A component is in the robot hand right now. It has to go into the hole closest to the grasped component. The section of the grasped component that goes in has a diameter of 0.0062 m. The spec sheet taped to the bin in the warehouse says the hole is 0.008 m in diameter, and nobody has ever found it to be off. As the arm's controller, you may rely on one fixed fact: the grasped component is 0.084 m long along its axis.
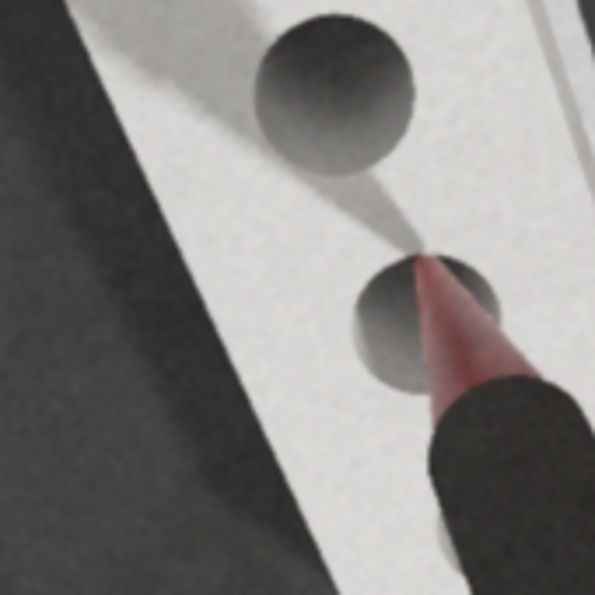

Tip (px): (426, 265)
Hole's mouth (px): (426, 326)
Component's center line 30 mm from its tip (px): (551, 550)
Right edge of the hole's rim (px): (502, 321)
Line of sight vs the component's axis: 23°
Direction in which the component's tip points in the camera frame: [-0.10, -0.59, 0.80]
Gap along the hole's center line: 0.0011 m
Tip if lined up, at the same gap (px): (427, 335)
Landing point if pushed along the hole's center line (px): (426, 256)
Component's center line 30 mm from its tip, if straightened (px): (439, 566)
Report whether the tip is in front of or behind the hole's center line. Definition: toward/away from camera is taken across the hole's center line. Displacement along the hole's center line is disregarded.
In front
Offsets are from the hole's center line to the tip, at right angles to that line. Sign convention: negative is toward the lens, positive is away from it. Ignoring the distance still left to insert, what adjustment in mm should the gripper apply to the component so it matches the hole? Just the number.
3.8
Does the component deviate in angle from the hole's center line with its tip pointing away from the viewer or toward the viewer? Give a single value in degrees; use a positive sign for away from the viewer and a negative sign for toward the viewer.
1
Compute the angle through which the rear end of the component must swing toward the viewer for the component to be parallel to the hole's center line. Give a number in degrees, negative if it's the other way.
-1
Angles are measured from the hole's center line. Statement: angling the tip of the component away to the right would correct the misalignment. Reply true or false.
true
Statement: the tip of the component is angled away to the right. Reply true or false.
false
